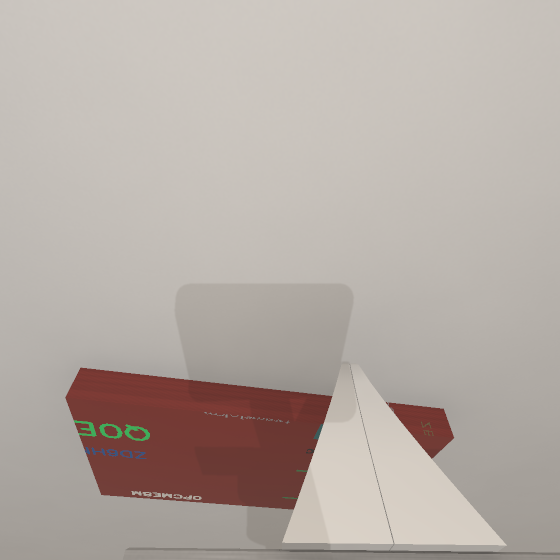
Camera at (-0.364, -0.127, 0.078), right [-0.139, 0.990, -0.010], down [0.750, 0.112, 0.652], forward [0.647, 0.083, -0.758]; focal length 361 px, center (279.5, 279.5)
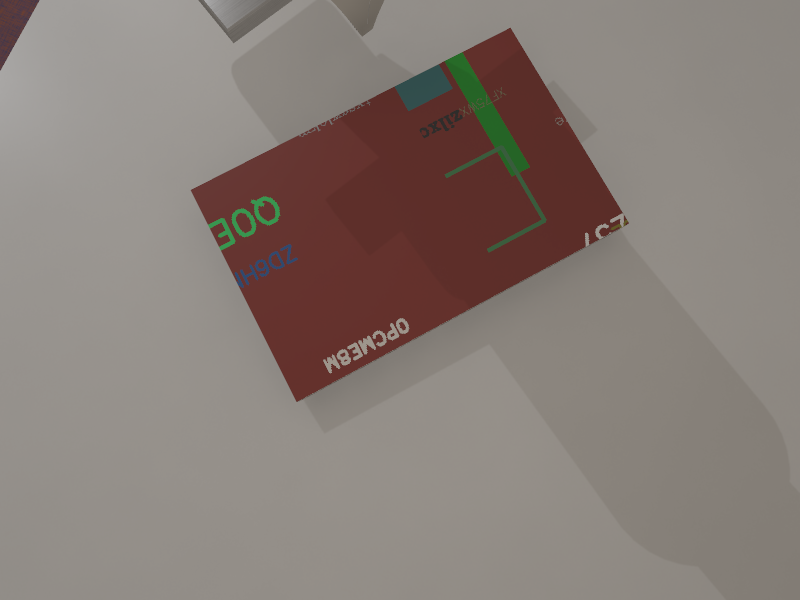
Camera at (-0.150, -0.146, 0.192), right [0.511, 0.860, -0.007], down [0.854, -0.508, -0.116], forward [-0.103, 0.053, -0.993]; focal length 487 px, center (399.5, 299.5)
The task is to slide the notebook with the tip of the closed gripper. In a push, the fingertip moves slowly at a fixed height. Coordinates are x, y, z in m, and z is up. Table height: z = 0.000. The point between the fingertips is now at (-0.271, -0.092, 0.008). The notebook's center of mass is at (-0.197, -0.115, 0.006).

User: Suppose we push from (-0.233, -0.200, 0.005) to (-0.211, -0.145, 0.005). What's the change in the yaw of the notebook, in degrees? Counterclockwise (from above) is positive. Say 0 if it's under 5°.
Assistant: 0
